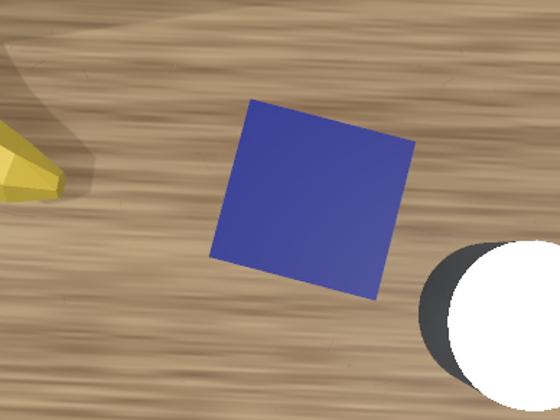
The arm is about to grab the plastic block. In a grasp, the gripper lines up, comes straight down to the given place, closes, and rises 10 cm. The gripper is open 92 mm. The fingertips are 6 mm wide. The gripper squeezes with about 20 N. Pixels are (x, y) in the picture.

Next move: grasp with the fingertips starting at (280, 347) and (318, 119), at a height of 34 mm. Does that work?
Yes
